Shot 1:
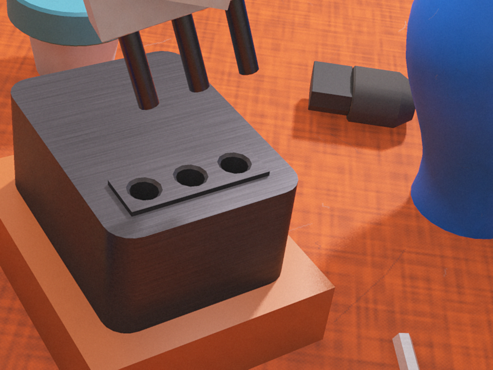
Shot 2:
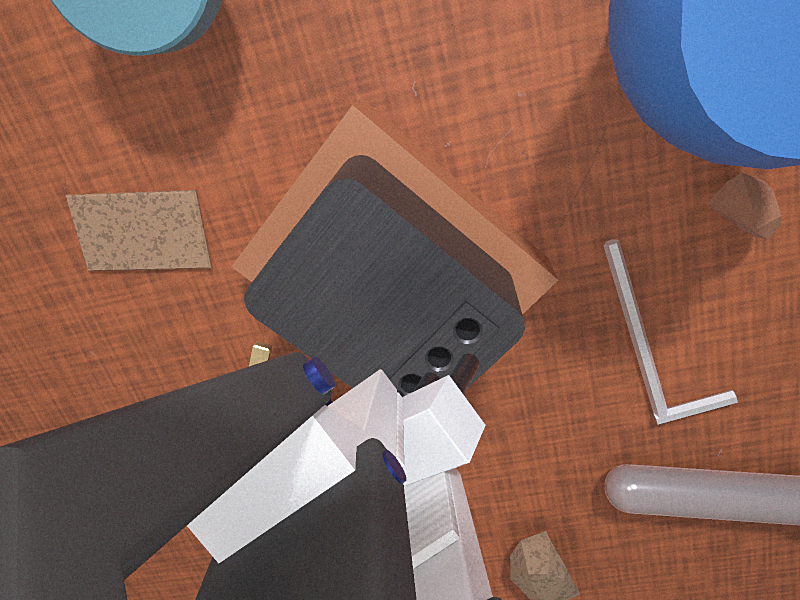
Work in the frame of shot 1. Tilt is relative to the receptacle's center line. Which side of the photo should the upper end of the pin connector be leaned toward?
The right.
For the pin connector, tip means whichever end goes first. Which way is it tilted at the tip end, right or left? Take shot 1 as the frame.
right
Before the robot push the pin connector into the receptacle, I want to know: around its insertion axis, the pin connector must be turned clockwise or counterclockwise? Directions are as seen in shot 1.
Counterclockwise
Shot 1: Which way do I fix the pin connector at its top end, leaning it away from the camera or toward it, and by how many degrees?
Toward the camera, 5°
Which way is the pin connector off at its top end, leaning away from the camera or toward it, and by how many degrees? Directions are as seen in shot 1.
Away from the camera, 5°
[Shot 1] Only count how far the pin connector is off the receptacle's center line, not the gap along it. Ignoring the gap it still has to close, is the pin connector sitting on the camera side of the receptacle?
No
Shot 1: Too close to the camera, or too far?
Too far.
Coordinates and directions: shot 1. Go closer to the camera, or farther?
Closer.
